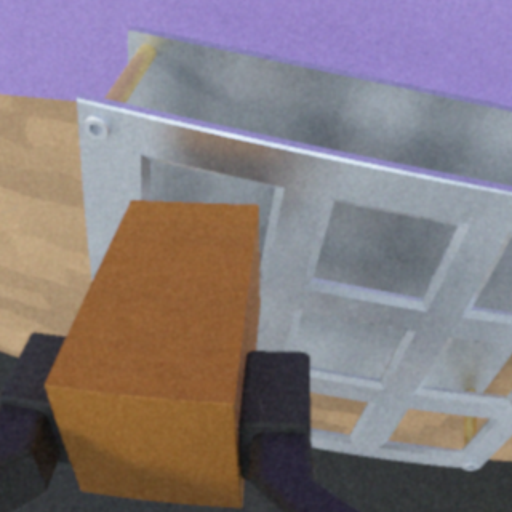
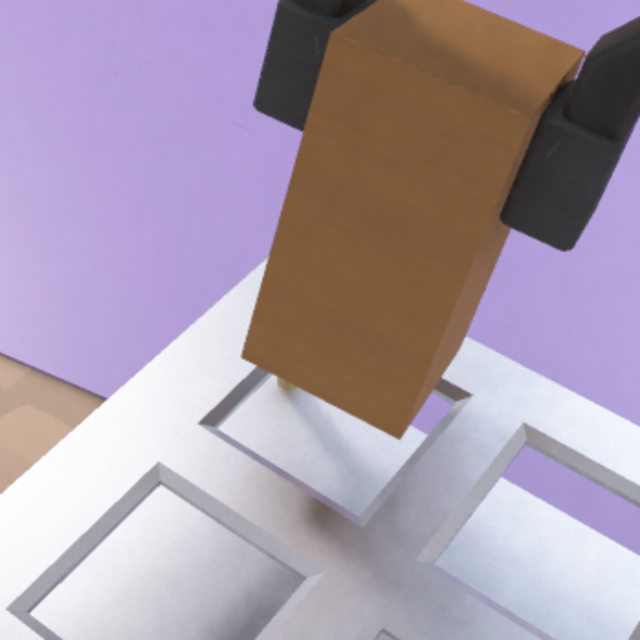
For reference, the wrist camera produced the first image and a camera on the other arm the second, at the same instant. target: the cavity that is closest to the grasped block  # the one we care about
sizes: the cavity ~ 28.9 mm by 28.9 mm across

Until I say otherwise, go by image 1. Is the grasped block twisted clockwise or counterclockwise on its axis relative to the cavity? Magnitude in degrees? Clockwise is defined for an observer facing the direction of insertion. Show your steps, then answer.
Across its tip, its midline runs from (137, 251) to (259, 257)
Matched to the cavity, that would run from (137, 243) to (259, 265)
So it's rolled about 9° counterclockwise
Answer: 9 degrees counterclockwise
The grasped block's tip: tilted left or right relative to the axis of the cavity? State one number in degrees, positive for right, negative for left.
-3
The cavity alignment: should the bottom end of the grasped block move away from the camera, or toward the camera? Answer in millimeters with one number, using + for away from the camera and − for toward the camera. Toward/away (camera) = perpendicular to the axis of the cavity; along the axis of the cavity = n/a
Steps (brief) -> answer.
Image 1: tip at (197, 255), cavity at (206, 222)
Image 2: tip at (354, 354), cavity at (337, 409)
Let g be the gap along the axis, d the offset away from image 1's camera, and s the offset to the right in image 1
s ≈ 0.7 mm
In image 1 it looks 7.6 mm out along the axis: 0.74 g + 0.67 d = 7.6
In image 2 it looks 8.9 mm out along the axis: 0.63 g - 0.58 d - 0.52 s = 8.9
Solving: g = 12.5 mm, d = -2.4 mm
Answer: 2.4
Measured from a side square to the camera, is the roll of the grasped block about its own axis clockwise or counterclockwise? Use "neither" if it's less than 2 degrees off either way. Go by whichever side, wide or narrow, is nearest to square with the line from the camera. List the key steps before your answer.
Across its tip, its midline runs from (137, 251) to (259, 257)
Square to the camera, that would run from (138, 238) to (257, 270)
So it's rolled about 15° counterclockwise
Answer: counterclockwise
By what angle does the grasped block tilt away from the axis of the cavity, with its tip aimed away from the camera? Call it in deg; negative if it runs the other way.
15
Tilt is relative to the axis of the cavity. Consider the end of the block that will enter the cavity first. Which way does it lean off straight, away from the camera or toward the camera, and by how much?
Away from the camera, 15°
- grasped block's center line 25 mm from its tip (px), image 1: (179, 329)
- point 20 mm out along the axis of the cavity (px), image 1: (183, 286)
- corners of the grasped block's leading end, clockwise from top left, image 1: (131, 199), (258, 203), (260, 305), (144, 299)
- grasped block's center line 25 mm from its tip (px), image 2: (399, 227)
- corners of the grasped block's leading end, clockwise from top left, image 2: (315, 278), (459, 349), (399, 441), (240, 358)
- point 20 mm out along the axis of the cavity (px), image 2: (342, 327)
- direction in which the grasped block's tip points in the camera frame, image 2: [-0.23, 0.78, 0.58]
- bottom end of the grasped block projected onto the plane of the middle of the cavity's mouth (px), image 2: (350, 403)
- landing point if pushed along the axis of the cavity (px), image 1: (211, 216)
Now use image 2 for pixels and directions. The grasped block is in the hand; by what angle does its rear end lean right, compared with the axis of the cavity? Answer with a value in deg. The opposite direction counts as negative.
12
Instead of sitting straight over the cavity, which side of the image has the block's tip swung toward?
Left
